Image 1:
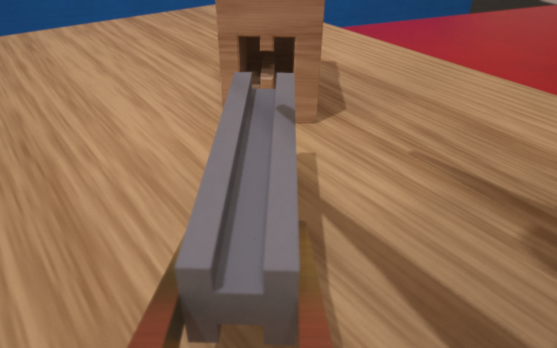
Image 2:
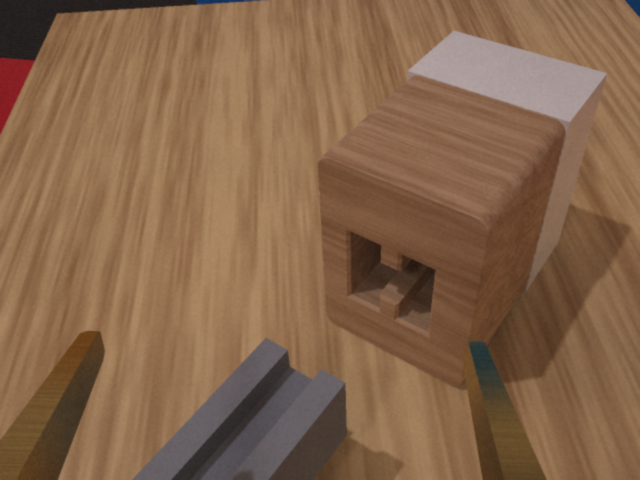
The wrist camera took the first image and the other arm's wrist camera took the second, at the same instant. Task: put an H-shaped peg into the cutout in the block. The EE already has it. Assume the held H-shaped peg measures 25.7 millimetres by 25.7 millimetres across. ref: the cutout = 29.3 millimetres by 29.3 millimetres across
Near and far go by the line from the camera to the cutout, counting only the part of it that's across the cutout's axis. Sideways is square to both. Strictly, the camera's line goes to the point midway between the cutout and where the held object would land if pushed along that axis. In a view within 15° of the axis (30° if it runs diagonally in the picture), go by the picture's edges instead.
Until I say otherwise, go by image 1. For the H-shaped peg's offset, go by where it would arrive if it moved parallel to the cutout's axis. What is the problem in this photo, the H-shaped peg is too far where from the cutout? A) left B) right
B

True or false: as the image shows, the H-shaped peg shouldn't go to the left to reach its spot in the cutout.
False
